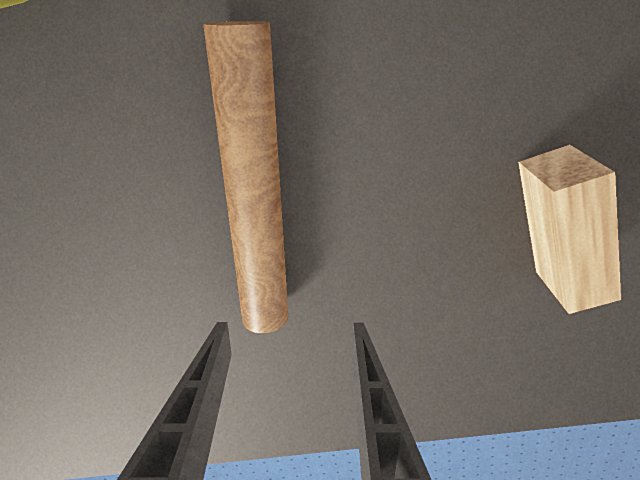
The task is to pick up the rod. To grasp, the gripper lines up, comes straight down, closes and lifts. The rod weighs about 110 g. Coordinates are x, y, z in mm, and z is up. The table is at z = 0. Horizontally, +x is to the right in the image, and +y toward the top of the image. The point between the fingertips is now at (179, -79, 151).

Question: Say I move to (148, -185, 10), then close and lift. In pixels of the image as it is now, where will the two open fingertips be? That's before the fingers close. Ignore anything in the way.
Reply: (237, 314) and (294, 314)

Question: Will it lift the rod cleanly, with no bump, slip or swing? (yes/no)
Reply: yes

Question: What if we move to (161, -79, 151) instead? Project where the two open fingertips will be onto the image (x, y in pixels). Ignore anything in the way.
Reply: (179, 338) and (302, 339)

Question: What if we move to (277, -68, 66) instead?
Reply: (446, 208) and (530, 209)

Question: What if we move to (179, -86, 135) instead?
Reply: (238, 324) and (348, 325)

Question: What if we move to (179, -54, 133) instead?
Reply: (231, 252) and (351, 252)

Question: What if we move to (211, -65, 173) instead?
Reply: (318, 356) and (466, 357)

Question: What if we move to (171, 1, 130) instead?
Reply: (189, 95) and (331, 95)

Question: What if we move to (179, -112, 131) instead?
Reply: (246, 364) and (346, 364)

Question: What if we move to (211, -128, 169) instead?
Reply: (319, 468) and (434, 468)
